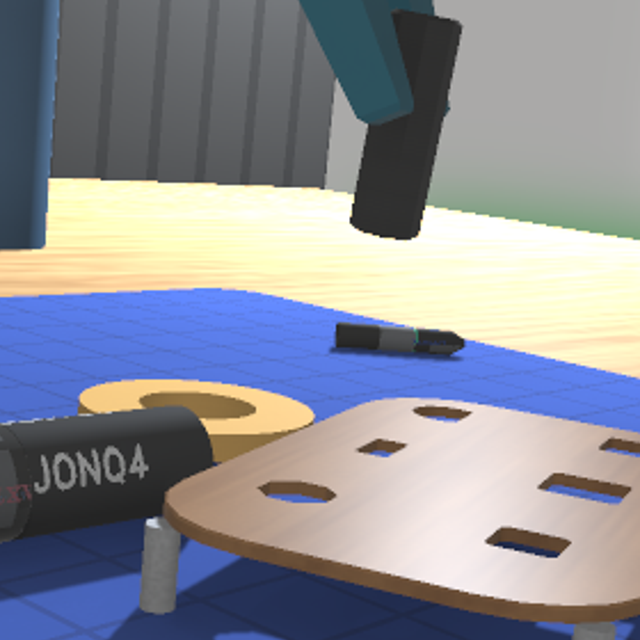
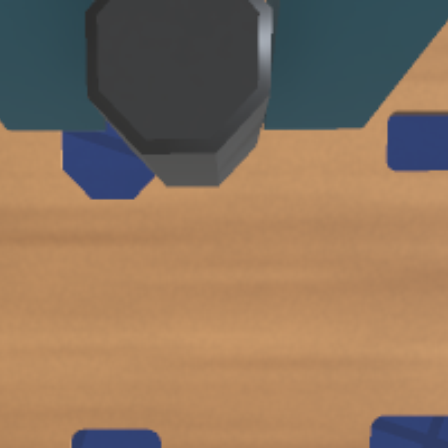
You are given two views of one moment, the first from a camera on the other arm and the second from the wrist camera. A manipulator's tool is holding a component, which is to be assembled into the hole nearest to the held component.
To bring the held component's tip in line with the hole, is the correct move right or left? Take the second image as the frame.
left

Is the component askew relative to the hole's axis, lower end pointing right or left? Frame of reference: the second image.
right

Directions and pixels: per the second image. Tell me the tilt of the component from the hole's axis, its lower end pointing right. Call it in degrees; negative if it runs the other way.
1.7

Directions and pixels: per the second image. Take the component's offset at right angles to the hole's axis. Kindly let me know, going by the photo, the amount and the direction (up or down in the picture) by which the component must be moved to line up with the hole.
Up, 6.0 mm

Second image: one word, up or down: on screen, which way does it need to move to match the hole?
up

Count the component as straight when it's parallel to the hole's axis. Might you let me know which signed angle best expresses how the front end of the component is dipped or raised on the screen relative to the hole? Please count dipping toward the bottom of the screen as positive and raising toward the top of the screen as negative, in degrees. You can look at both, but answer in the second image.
-6.3°

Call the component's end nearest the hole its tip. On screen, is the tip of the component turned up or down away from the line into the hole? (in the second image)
up

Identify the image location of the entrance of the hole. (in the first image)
[297, 491]

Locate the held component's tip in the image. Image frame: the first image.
[383, 233]

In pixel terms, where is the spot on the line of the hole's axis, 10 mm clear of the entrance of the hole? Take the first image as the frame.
[304, 426]

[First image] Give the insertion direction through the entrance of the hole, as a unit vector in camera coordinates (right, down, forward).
[-0.10, 0.98, 0.17]

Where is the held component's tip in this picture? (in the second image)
[193, 119]

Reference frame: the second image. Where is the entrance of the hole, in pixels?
[112, 143]

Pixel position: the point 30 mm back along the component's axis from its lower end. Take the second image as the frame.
[179, 57]

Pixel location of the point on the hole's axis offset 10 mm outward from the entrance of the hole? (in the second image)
[106, 122]

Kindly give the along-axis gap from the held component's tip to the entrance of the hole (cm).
3.92 cm

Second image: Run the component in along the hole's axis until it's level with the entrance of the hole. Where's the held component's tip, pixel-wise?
[191, 202]

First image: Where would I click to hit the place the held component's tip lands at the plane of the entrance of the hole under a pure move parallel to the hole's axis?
[356, 487]

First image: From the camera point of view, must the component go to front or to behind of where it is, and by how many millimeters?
To front, 5.8 mm

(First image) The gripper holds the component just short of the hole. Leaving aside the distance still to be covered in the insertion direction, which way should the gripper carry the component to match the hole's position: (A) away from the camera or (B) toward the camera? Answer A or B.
B
